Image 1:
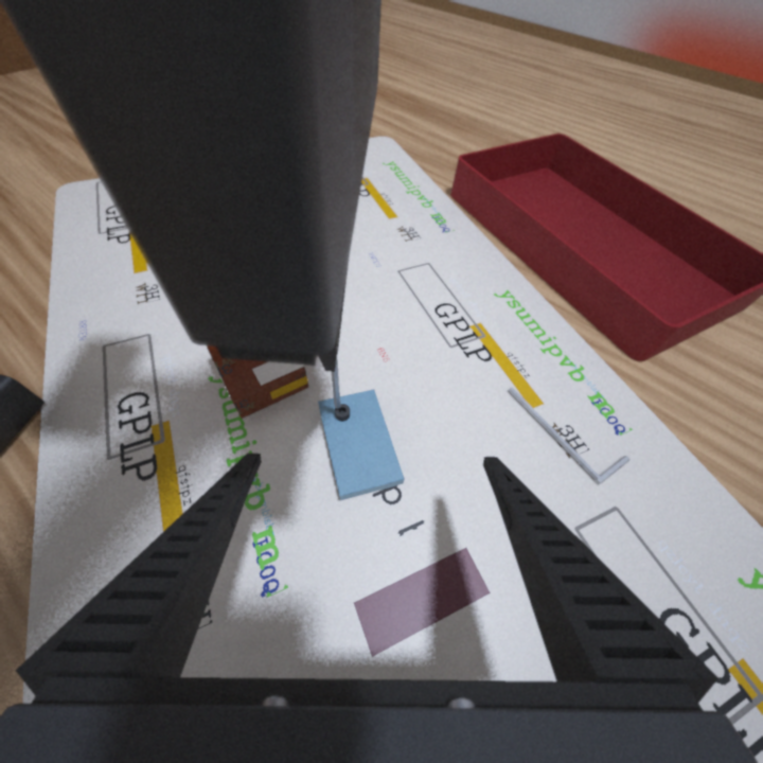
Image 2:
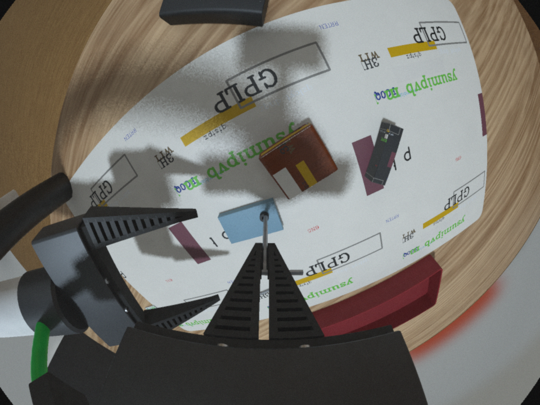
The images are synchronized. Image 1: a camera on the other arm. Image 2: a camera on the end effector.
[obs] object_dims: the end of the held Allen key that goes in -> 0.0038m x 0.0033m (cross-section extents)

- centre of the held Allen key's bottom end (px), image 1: (337, 405)
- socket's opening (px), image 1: (342, 410)
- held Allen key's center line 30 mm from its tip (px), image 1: (335, 374)
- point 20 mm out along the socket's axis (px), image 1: (341, 390)
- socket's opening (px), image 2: (264, 218)
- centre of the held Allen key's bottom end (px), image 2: (265, 216)
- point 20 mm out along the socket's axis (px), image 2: (263, 230)
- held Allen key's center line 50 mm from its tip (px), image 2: (264, 252)
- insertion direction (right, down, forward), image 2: [0.00, -0.45, 0.89]
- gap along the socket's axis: 2 mm
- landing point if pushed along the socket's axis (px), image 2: (265, 215)
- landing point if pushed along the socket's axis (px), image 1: (337, 407)
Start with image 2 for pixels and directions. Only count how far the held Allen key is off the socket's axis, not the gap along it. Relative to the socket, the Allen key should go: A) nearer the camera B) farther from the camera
B
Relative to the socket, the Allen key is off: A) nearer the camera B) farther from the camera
A
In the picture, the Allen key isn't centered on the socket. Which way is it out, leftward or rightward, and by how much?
Rightward, 1 mm
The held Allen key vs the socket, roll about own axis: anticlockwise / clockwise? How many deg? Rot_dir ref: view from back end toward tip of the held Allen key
Hard to tell from this view: probably between 52° clockwise and 11° clockwise. I'd look again from closer, or from another side.
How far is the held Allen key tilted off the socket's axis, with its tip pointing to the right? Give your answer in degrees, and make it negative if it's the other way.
0
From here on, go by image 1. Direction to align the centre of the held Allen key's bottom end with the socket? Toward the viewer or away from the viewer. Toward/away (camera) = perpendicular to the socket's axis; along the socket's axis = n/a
toward
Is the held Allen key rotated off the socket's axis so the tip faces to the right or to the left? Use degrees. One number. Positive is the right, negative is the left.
0
